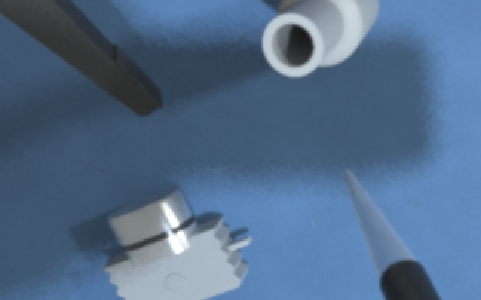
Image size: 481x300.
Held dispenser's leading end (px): (346, 172)
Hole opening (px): (293, 45)
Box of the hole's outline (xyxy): [271, 23, 314, 67]
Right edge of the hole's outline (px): (314, 45)
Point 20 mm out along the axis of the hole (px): (275, 60)
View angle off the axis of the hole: 13°
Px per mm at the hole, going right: 4.6

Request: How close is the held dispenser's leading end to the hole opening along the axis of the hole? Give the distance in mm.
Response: Hard to tell from nearly end-on: about 0 to 19 mm. A look from the side would help.
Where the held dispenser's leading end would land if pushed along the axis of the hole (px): (351, 158)
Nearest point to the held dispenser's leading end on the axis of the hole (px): (283, 53)

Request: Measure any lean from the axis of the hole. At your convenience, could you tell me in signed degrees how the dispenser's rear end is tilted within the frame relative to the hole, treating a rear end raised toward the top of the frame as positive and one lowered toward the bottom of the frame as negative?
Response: -17°

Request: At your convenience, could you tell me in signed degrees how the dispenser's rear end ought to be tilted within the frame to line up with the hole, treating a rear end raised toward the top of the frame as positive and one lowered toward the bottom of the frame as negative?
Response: +17°

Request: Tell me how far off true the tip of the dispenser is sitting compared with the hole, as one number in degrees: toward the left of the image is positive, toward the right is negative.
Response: 21°

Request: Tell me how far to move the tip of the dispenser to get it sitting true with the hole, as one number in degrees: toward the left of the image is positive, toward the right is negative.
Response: -21°

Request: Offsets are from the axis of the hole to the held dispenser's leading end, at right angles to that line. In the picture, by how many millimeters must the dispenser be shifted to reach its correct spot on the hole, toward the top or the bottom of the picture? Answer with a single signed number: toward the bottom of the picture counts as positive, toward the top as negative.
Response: -25.0 mm

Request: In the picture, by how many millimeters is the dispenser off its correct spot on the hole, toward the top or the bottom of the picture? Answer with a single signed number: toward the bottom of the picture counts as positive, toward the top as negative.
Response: +25.0 mm
